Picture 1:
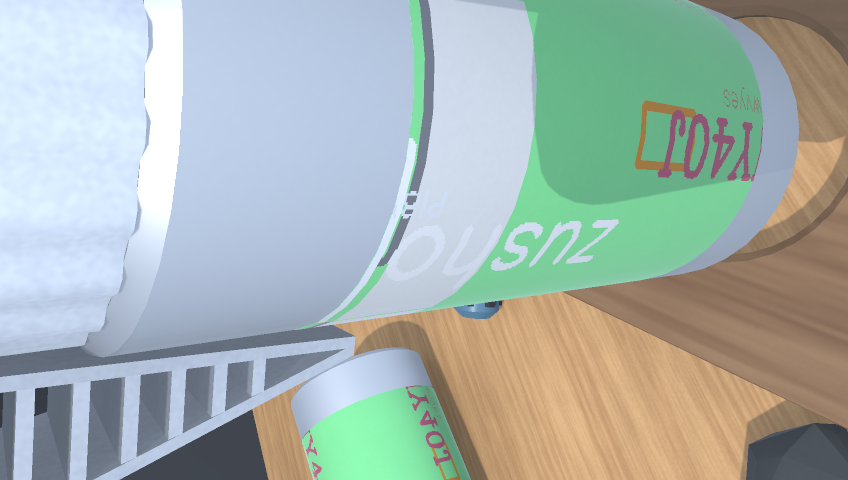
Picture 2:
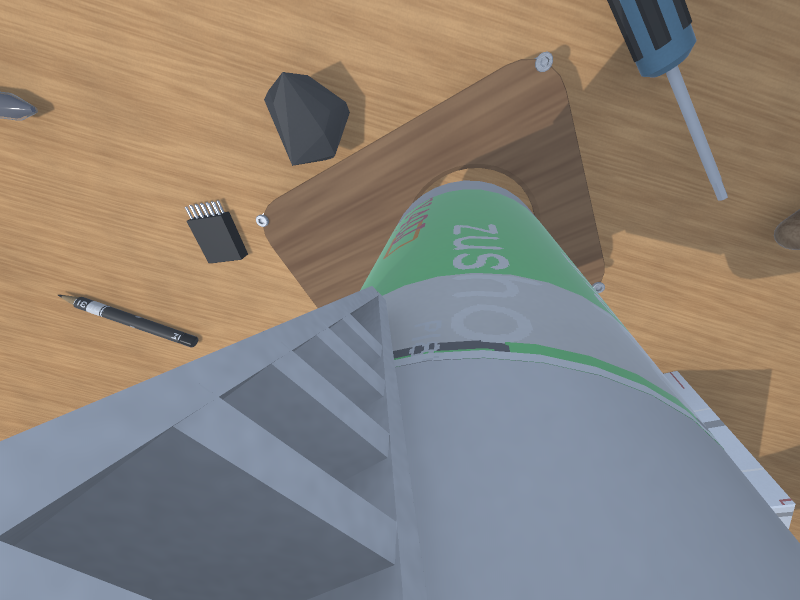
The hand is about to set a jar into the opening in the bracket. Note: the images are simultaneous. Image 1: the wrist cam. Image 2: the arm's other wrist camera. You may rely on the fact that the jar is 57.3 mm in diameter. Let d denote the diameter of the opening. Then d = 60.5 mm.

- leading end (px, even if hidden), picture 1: (662, 144)
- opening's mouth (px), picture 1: (722, 135)
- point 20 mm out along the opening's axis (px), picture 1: (682, 126)
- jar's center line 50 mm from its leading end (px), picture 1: (511, 129)
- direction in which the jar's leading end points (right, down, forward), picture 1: [0.75, -0.04, 0.66]
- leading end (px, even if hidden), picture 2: (463, 256)
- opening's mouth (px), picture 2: (470, 235)
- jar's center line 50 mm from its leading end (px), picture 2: (467, 329)
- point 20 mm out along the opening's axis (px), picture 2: (474, 252)
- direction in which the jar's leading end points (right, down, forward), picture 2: [0.13, -0.49, 0.86]
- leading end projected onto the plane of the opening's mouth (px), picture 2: (459, 229)
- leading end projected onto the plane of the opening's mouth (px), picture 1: (729, 158)

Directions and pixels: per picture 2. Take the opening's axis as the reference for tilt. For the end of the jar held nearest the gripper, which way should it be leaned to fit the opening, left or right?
right

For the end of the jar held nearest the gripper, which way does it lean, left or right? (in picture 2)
left

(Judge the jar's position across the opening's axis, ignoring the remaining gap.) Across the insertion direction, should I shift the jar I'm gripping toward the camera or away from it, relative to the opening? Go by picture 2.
I should shift it away from the camera.

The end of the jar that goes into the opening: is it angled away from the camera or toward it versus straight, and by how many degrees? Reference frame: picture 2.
Away from the camera, 2°

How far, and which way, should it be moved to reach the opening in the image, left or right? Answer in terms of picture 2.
4.5 mm right

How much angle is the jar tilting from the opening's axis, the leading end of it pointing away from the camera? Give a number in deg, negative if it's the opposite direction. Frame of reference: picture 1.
1
